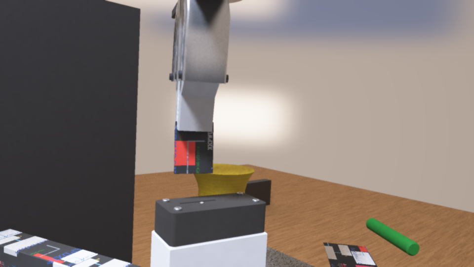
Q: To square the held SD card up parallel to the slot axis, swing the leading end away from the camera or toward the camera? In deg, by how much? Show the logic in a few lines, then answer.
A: If it were straight, the held SD card would be seen about 79° from end-on
It's seen about 83° from end-on
Its tail end leans 83 - 79 = 4° away from the camera, so its leading end points toward the camera
Answer: Away, 4°
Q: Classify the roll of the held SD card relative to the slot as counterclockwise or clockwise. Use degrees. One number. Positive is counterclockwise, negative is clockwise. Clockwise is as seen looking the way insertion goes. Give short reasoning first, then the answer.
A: Across its leading end, its midline runs from [174, 173] to [212, 173]
Matched to the slot, that would run from [175, 174] to [210, 172]
So it's rolled about 14° clockwise
Answer: -14
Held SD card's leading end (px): [193, 173]
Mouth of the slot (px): [198, 201]
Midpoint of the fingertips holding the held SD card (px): [193, 129]
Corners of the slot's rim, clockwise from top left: [179, 202], [215, 199], [217, 200], [180, 203]
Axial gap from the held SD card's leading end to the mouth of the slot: 16.6 mm
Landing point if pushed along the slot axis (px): [192, 199]
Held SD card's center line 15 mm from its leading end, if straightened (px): [194, 149]
